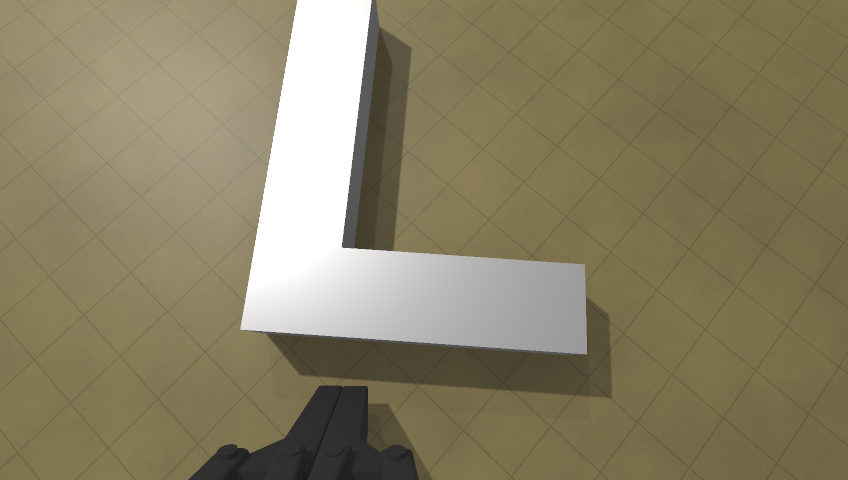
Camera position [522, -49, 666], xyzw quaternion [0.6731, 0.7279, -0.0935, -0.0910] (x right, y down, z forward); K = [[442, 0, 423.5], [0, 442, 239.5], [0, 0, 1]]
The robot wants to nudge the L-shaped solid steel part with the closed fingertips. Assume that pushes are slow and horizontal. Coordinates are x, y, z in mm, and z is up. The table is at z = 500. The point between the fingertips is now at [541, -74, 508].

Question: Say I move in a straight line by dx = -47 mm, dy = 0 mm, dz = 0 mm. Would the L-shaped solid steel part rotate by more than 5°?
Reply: No.

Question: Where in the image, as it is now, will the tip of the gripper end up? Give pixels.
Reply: [358, 270]

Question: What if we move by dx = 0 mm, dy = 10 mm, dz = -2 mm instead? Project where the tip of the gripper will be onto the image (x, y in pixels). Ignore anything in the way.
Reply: [374, 410]
